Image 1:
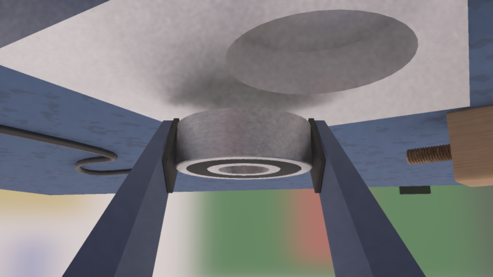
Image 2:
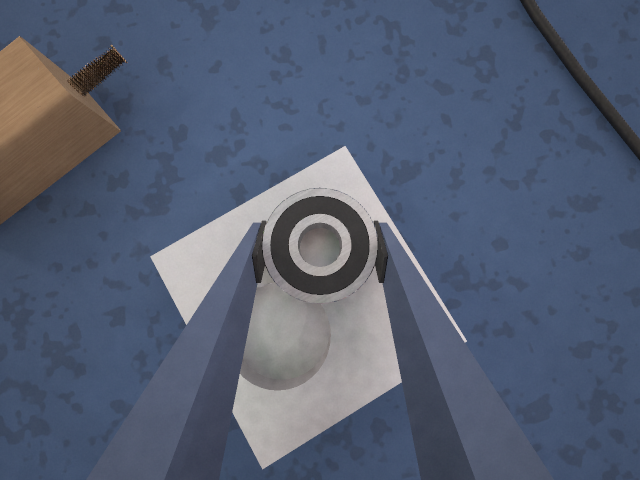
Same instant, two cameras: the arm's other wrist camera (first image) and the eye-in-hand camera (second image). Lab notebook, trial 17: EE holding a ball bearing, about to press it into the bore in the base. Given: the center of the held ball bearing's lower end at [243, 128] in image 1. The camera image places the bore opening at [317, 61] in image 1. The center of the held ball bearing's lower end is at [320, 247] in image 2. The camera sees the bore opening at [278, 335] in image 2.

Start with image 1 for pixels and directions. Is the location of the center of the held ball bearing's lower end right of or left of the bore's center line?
Left

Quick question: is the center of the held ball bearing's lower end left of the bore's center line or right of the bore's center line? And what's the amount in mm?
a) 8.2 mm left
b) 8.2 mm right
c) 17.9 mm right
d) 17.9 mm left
d

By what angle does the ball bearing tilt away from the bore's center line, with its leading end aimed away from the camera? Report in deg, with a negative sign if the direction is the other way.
1

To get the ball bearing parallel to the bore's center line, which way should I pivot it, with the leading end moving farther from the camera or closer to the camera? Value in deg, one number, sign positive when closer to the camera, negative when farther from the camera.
1

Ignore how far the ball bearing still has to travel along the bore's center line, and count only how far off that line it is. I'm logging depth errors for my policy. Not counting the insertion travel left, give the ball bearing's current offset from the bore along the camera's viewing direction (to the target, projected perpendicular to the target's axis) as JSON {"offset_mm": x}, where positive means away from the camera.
{"offset_mm": 30.2}
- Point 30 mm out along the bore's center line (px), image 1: [324, 208]
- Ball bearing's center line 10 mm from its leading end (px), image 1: [243, 163]
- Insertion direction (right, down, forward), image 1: [0.00, -0.97, 0.23]
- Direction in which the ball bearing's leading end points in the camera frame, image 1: [0.00, -0.97, 0.24]
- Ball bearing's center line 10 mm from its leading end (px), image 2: [319, 245]
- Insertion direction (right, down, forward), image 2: [0.00, 0.11, 0.99]
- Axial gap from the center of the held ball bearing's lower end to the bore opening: 5.8 mm
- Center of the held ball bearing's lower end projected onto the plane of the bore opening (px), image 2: [320, 249]
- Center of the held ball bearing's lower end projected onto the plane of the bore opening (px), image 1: [243, 109]
